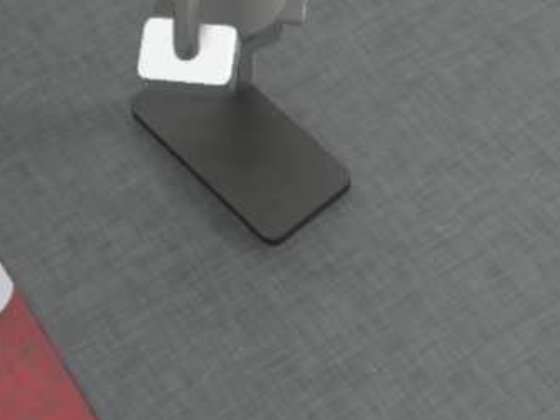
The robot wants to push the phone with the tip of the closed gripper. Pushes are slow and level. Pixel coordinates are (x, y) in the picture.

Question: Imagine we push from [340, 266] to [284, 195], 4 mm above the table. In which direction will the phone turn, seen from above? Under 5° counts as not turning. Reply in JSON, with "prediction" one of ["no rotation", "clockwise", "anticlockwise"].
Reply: {"prediction": "no rotation"}
